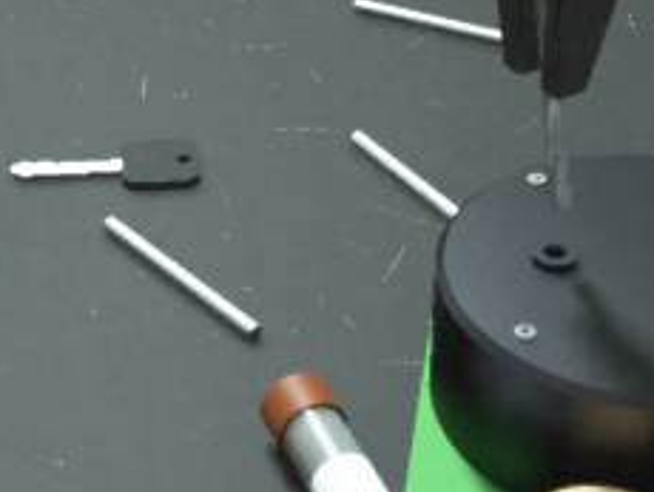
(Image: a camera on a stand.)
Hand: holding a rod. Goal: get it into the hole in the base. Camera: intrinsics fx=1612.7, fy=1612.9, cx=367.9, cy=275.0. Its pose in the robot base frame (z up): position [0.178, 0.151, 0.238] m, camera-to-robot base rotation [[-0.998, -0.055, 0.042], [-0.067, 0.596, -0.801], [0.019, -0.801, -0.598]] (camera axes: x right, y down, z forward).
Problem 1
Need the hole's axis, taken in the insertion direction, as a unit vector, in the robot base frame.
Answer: [0.00, 0.00, -1.00]
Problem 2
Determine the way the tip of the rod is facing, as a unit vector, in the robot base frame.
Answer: [-0.15, 0.07, -0.99]
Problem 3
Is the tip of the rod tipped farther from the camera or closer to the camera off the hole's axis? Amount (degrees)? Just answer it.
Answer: closer, 3.4°
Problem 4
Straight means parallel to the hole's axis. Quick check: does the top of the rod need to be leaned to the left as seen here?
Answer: No.
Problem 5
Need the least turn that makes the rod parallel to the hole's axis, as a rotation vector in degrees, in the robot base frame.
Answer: [-4, -9, 0]
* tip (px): [560, 205]
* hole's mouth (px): [555, 251]
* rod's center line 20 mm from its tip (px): [554, 118]
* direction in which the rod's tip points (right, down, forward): [0.13, 0.84, 0.53]
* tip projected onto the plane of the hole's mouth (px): [555, 251]
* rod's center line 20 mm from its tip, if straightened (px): [569, 121]
